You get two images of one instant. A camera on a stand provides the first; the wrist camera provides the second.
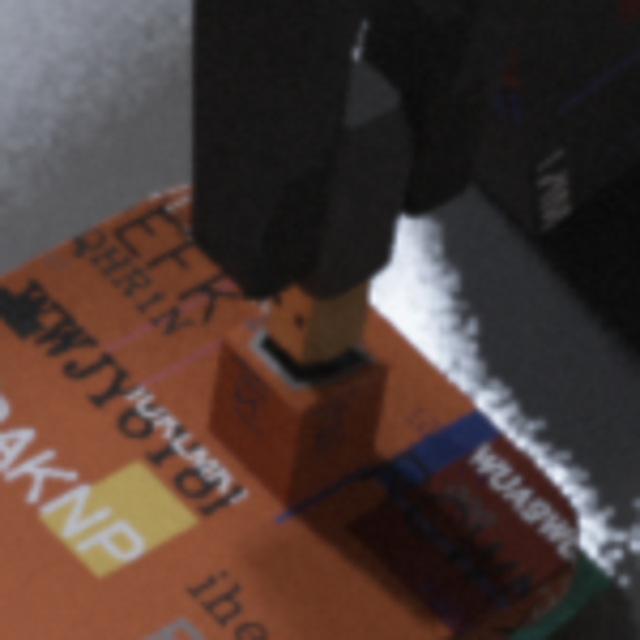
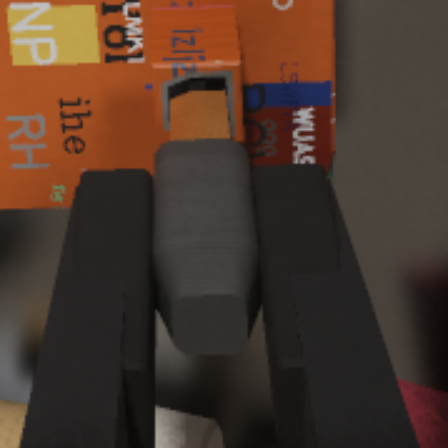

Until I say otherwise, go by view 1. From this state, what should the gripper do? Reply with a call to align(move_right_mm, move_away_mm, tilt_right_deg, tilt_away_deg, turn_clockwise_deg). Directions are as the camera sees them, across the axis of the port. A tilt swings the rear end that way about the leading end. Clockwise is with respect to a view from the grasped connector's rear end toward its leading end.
align(0.0, 0.0, 0, 0, 0)
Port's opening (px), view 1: [306, 348]
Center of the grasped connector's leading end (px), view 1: [309, 332]
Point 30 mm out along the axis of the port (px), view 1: [343, 143]
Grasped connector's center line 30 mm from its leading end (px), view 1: [346, 126]
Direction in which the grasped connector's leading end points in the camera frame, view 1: [-0.19, 0.60, 0.78]
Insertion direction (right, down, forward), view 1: [-0.19, 0.60, 0.78]
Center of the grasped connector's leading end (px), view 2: [198, 115]
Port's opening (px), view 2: [198, 105]
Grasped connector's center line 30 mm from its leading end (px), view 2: [207, 289]
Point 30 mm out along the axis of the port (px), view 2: [207, 272]
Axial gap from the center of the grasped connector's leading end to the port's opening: 2.4 mm
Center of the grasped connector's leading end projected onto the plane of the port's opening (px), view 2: [198, 105]
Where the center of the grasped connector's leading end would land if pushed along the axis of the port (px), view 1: [306, 348]
